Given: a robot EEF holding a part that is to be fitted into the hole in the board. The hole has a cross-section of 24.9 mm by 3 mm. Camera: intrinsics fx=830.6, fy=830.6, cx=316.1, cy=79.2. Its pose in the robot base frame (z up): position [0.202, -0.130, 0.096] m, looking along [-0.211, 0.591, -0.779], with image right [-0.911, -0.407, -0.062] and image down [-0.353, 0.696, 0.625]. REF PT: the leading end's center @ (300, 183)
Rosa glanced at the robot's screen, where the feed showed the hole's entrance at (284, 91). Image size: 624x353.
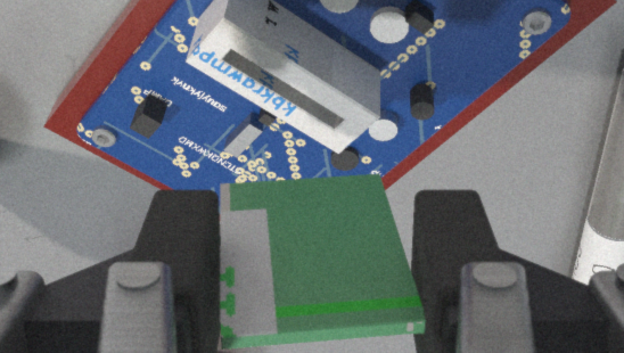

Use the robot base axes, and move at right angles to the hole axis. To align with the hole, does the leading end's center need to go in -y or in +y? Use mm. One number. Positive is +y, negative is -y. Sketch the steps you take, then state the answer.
Move right ≈ -4.5 mm, along [-0.95, -0.30, 0.00]
Move away from the camera ≈ 3.6 mm, along [-0.30, 0.95, 0.00]
y: -4.5 × -0.3 + 3.6 × 0.95 = 4.8 mm
So: 4.8
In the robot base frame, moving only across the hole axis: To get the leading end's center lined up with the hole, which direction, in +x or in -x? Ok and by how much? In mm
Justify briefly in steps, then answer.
Move right ≈ -4.5 mm, along [-0.95, -0.30, 0.00]
Move away from the camera ≈ 3.6 mm, along [-0.30, 0.95, 0.00]
x: -4.5 × -0.95 + 3.6 × -0.3 = 3.2 mm
So: +x, 3.2 mm
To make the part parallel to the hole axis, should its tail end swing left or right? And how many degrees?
Left, 8°
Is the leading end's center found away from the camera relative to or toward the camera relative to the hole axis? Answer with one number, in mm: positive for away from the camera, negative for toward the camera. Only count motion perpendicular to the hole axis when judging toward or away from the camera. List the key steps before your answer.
Leading end at (300, 183), hole at (284, 91)
Gap along the axis ≈ 25.4 mm
Pushed straight in, it lands at (311, 78)
Its miss has a component of 15.9 px toward the camera
Scale that way ≈ 4.4 px/mm
Offset = 15.9 / 4.4 = 3.6 mm
So: -3.6
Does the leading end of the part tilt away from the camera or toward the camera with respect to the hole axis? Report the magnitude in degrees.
Away, 14°
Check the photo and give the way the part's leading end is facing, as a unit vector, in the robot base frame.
[0.06, 0.27, -0.96]
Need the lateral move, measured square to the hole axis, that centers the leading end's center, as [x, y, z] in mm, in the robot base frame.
[3.2, 4.8, 0.0]
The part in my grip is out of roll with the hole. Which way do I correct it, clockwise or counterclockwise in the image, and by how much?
Clockwise, by 37°.
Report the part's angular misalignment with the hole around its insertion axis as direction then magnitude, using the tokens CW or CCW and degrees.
CCW 37
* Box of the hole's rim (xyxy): [221, 49, 344, 130]
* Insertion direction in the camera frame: [0.06, -0.62, 0.78]
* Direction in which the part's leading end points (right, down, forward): [-0.11, -0.44, 0.89]
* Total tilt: 16°
